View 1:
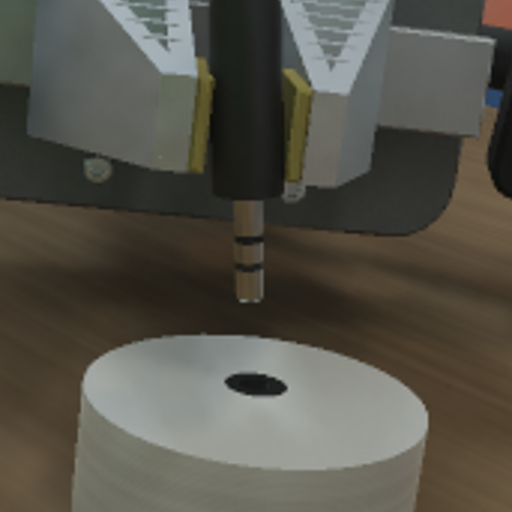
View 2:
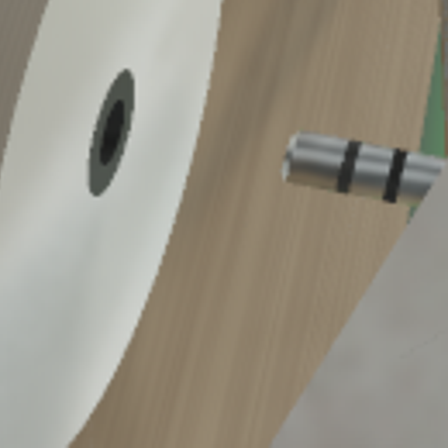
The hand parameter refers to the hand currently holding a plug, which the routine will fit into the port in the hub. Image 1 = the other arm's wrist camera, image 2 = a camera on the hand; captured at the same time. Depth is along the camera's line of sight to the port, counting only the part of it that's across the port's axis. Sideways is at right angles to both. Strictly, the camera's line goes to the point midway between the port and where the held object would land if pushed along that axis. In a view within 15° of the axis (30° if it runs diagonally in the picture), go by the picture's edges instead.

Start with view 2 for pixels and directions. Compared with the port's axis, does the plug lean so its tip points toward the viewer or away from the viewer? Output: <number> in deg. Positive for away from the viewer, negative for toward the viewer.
-5

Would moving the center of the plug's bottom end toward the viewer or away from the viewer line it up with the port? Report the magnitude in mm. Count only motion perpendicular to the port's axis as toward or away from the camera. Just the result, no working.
3 mm toward

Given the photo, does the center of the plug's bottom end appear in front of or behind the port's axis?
Behind

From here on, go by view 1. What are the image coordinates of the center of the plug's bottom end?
(249,299)

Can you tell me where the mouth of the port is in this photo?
(256,384)

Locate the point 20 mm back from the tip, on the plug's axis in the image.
(247,144)

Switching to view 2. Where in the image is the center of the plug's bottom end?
(287,154)

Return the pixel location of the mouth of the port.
(112,131)

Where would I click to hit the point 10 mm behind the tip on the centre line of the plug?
(419,180)

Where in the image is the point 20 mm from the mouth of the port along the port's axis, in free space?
(389,152)

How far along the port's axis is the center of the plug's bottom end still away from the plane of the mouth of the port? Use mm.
12 mm

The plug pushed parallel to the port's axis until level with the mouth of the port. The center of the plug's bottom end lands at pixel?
(122,142)

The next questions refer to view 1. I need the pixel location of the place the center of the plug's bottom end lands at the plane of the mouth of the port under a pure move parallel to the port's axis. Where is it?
(238,388)
